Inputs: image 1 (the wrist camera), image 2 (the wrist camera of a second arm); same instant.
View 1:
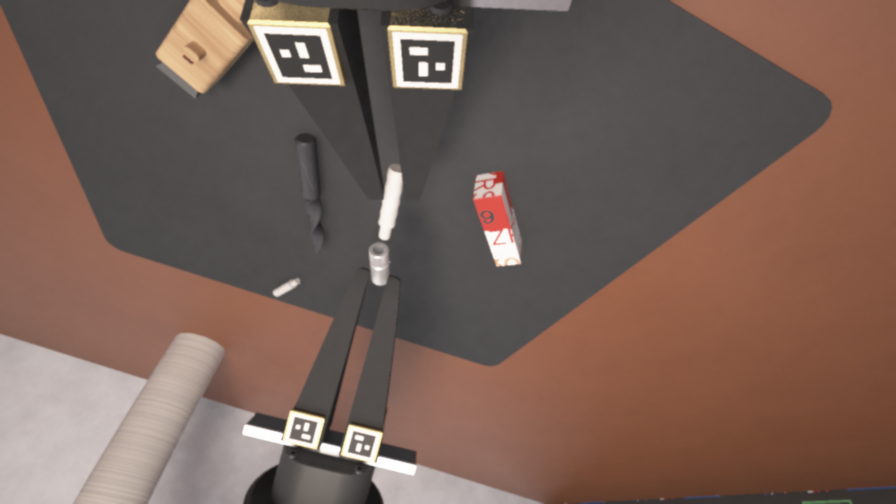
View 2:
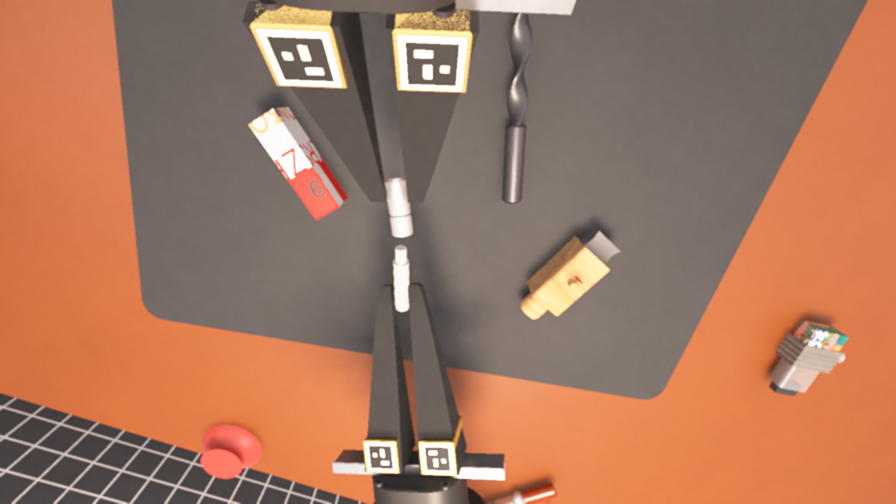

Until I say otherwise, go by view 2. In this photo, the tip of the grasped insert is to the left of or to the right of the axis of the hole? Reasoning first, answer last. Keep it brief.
Tip at [400, 247], hole at [402, 234]
Gap along the axis ≈ 7.5 mm
Pushed straight in, it lands at [398, 232]
Its miss has a component of 4.0 px left
Scale that way ≈ 2.17 px/mm
Offset = 4.0 / 2.17 = 1.8 mm
Answer: left
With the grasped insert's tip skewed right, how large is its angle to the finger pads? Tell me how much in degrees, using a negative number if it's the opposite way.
12
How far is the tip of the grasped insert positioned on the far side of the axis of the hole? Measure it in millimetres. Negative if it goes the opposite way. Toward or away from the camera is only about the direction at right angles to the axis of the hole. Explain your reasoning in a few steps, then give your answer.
View 2: tip at [400, 247], hole at [402, 234]
View 1: tip at [384, 236], hole at [378, 249]
Let g be the gap along the axis, d the offset away from view 2's camera, and s the offset to the right in view 2
s ≈ -1.9 mm
In view 2 it looks 6.4 mm out along the axis: 0.96 g - 0.28 d = 6.4
In view 1 it looks 6.0 mm out along the axis: 0.61 g + 0.71 d + 0.35 s = 6.0
Solving: g = 7.5 mm, d = 2.9 mm
Answer: 2.9
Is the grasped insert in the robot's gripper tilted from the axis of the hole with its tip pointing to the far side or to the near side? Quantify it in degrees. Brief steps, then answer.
Tip at [400, 247]
30 mm back along its center line: [402, 296]
If it were straight, that would be at [408, 304]
The difference has a component of 6.7 px to the far side
At about 0.87 px/mm, that's 6.7 / 0.87 = 7.7 mm
Its tail end leans asin(7.7 / 30) = 15° that way, so its tip points to the near side
Answer: near side, 15°
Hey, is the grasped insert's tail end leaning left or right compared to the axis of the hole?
left
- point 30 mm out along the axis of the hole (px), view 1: [375, 206]
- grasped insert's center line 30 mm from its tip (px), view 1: [394, 182]
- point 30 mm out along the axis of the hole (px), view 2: [410, 292]
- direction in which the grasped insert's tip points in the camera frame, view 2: [0.04, -0.83, -0.55]
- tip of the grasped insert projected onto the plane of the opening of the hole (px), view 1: [384, 246]
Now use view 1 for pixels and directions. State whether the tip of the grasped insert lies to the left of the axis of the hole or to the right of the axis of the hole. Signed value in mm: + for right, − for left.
2.9
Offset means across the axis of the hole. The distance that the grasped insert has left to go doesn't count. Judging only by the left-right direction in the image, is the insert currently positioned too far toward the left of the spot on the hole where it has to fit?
No
